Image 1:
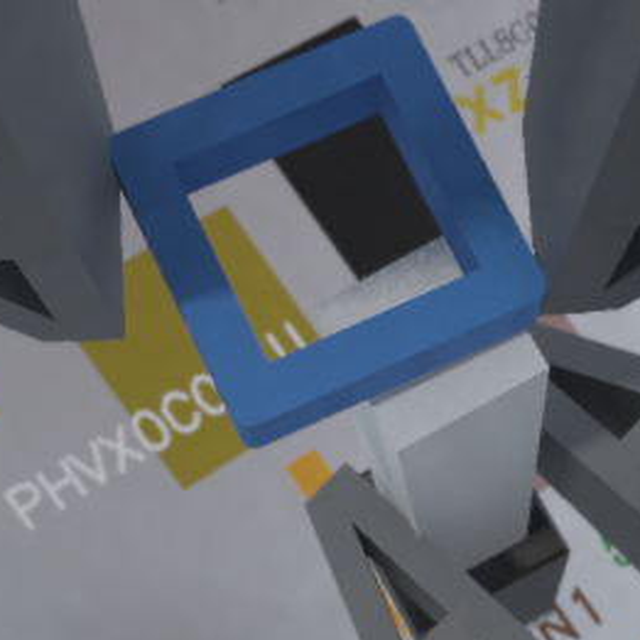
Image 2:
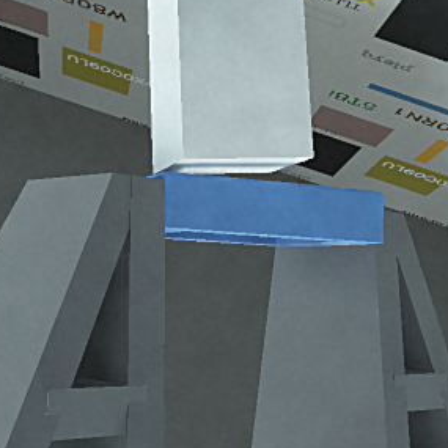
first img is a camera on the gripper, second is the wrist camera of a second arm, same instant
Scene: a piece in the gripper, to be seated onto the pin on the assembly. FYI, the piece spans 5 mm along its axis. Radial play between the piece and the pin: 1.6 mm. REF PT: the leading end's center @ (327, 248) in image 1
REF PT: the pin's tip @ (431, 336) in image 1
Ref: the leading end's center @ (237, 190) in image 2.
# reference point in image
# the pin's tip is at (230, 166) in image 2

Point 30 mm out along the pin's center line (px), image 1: (405, 115)
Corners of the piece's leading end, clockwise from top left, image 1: (113, 175), (403, 51), (544, 322), (247, 455)
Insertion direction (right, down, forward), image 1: [0.06, 0.10, 0.99]
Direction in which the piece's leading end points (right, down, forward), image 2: [0.05, -0.98, 0.22]
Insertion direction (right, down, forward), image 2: [-0.05, -0.98, 0.20]
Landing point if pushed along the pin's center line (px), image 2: (237, 175)
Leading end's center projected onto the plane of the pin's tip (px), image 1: (329, 256)
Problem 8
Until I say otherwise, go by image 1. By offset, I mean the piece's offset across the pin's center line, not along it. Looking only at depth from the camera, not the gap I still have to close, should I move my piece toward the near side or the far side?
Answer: Toward the near side.
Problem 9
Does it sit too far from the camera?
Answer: Yes.
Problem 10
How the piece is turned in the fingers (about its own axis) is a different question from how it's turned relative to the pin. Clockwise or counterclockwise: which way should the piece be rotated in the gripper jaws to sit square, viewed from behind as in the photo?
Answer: Clockwise
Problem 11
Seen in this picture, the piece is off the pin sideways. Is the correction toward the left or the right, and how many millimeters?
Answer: Toward the right, 5.4 mm
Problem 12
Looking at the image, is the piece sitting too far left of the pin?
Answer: Yes
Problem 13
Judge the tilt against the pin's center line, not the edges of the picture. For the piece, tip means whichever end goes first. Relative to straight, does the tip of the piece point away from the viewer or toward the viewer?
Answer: toward
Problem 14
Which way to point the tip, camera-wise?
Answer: Away from the camera.
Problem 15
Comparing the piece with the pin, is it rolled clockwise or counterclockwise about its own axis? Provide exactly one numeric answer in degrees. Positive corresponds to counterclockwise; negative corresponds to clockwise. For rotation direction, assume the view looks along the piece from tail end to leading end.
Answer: -3
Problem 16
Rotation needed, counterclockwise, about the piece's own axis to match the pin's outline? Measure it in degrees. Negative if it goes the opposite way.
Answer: 3
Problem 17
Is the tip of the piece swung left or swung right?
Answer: It's swung left.
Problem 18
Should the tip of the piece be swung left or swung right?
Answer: It should be swung right.
